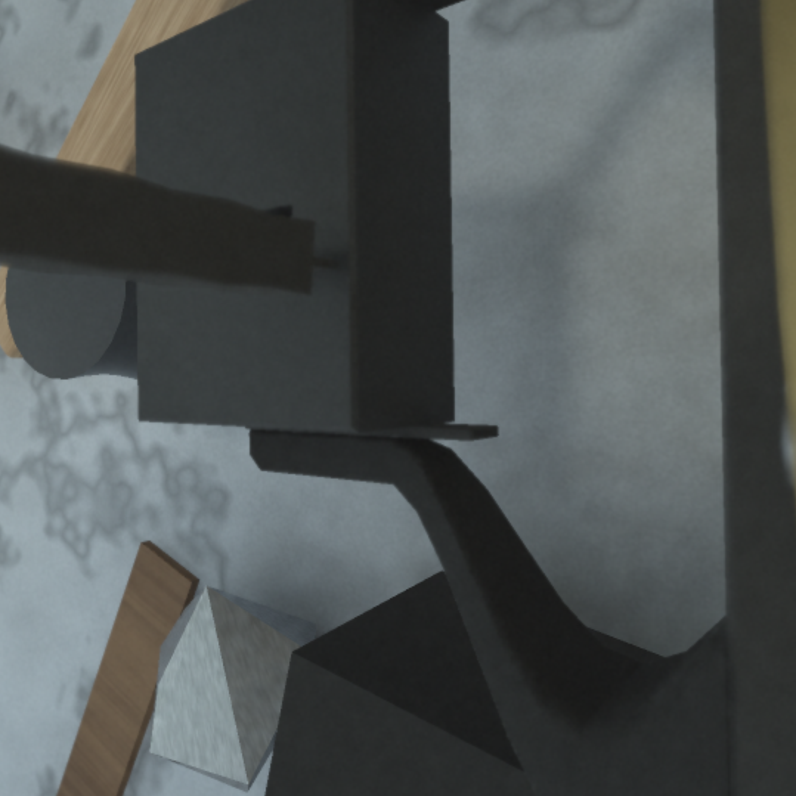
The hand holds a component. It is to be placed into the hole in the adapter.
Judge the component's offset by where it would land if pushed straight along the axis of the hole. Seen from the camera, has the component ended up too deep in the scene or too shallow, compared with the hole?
Too shallow
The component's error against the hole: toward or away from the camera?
Toward
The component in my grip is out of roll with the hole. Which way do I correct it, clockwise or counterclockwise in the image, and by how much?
Counterclockwise, by 5°.
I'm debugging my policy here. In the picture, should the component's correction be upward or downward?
Upward
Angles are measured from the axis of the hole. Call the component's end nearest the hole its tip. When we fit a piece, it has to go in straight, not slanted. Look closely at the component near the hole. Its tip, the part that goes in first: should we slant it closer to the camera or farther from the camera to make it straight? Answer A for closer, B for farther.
A
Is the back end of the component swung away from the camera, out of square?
No
